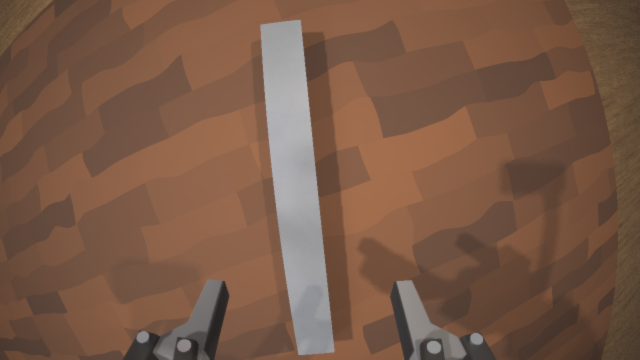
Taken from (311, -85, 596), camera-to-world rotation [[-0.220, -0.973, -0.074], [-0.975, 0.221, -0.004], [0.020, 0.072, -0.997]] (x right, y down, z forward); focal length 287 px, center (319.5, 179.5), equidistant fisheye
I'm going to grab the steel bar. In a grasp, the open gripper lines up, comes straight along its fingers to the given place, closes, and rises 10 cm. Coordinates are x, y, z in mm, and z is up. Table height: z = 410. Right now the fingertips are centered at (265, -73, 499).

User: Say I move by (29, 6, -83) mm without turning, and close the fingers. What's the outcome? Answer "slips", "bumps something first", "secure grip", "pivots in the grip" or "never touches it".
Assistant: secure grip
